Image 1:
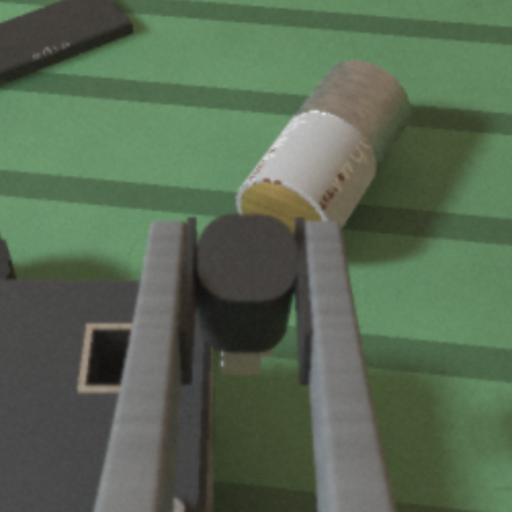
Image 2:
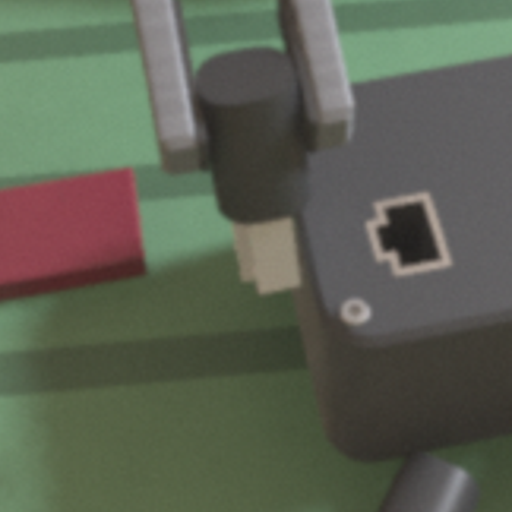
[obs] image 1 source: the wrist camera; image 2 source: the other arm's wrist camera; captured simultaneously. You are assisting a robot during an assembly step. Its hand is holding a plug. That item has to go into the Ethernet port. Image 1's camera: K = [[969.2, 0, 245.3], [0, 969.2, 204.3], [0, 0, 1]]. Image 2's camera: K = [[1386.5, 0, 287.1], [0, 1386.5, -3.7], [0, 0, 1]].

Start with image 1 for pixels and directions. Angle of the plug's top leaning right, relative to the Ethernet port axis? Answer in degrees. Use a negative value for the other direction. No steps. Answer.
-0.6

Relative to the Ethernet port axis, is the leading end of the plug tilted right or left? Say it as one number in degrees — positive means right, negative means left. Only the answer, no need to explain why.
0.6

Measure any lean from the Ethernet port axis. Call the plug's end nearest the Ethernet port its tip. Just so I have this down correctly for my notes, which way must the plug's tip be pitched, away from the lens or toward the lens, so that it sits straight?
Toward

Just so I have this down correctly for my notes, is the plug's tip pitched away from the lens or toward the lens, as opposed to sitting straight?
Away
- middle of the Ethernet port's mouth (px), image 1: [108, 357]
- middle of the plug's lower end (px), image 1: [240, 343]
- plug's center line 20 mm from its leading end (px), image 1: [243, 302]
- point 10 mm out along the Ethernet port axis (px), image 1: [103, 324]
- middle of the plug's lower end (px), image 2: [274, 265]
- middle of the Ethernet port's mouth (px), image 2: [412, 233]
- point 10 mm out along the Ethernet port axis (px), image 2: [413, 198]
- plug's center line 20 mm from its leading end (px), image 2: [259, 169]
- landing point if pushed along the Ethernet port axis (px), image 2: [274, 271]
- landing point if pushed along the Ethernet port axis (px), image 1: [240, 348]

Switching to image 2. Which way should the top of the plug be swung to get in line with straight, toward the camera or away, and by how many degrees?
Toward the camera, 14.5°
